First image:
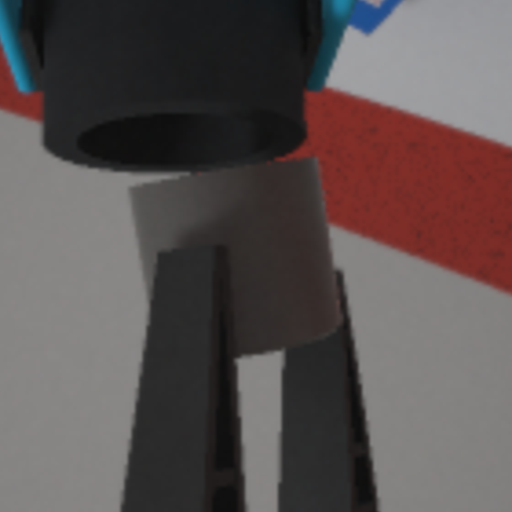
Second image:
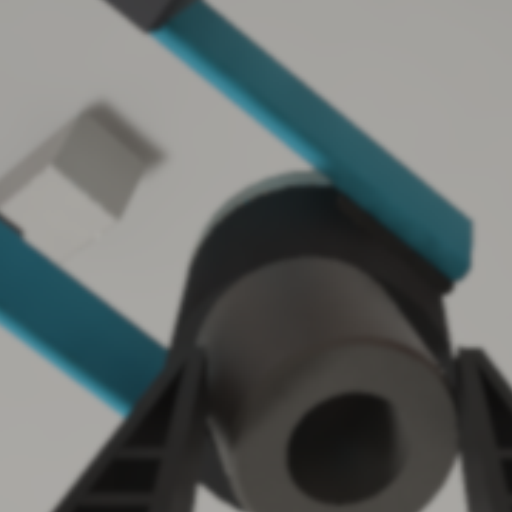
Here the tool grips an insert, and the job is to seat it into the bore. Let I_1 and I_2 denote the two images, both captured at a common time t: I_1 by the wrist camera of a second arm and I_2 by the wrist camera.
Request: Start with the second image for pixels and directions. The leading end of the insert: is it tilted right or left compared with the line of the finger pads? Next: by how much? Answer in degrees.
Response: 14° left
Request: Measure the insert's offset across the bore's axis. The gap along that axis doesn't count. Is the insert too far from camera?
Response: No
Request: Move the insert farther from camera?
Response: Yes
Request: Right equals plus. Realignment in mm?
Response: 1.3 mm
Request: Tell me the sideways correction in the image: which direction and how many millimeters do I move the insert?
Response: Right, 1.3 mm
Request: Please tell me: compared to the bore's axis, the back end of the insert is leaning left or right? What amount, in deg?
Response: 14° right
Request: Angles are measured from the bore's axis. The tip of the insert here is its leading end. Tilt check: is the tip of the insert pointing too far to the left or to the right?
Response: left
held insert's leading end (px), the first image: x=222, y=172
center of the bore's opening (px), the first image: x=174, y=142
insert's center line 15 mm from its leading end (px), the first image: x=241, y=287
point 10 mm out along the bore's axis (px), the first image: x=176, y=214
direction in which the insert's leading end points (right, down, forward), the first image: [-0.16, -0.98, -0.13]
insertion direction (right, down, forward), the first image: [-0.02, -1.00, 0.06]
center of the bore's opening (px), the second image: x=310, y=401
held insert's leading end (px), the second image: x=300, y=358
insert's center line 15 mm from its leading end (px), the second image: x=332, y=418
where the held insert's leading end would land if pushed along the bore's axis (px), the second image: x=301, y=337
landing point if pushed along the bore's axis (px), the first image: x=221, y=129
